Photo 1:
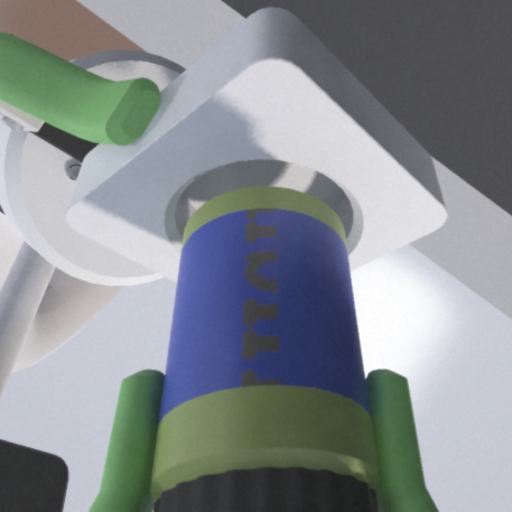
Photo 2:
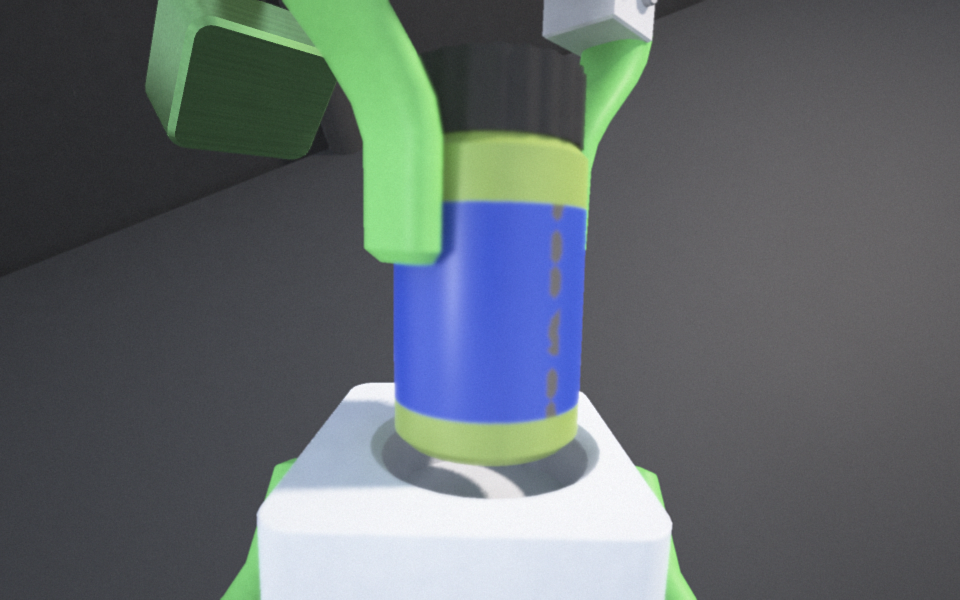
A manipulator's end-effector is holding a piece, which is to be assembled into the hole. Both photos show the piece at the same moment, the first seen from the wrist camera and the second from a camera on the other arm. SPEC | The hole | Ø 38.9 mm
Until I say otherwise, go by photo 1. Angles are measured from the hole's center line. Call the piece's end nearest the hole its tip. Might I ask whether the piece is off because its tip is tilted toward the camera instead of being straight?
No
